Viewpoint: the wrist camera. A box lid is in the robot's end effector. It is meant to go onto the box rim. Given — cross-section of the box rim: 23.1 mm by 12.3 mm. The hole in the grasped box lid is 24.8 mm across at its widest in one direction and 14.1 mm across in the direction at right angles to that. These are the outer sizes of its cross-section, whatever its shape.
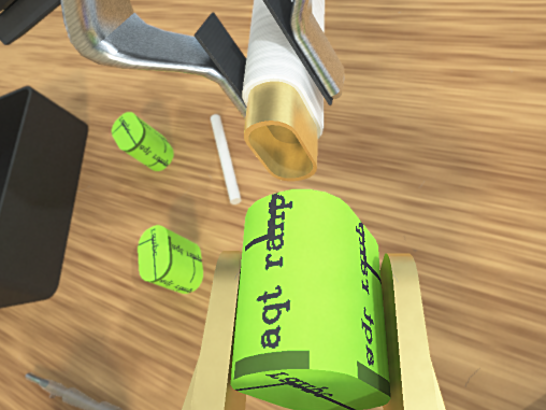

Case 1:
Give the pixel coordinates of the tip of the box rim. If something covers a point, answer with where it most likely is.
[282, 153]

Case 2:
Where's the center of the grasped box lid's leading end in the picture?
[315, 234]

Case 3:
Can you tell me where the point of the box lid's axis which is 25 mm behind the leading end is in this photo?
[315, 376]

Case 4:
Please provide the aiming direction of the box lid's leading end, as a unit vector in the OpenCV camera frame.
[0.00, -0.84, 0.54]

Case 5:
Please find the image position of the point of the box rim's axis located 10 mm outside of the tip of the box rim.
[279, 189]

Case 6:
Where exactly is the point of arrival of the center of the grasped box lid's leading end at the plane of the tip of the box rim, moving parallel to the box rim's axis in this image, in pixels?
[317, 119]

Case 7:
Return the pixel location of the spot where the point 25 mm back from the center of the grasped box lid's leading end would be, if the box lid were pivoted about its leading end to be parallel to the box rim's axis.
[312, 378]

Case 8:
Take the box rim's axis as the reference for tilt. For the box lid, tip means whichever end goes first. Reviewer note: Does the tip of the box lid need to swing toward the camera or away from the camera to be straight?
The tip needs to swing 3° toward the camera.

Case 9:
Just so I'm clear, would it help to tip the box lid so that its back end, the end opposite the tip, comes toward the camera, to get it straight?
No

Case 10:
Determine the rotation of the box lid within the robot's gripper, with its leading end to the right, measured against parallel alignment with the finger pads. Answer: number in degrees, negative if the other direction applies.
-1

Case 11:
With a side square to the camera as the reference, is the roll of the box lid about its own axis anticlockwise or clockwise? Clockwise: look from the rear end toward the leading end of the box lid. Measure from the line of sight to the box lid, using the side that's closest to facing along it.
anticlockwise

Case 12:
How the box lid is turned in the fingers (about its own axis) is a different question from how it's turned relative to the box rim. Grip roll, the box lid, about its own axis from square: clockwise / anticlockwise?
anticlockwise

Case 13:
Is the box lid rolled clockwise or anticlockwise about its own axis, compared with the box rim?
anticlockwise

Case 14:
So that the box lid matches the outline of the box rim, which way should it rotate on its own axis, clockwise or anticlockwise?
clockwise

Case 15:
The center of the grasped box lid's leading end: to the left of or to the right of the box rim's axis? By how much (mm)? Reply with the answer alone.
right, 7.4 mm

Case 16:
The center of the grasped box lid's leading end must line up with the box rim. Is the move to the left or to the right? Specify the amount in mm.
left, 7.4 mm

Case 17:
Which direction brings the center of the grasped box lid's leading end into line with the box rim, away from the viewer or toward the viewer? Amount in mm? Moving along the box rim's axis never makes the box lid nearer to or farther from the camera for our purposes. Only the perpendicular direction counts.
away, 12.4 mm
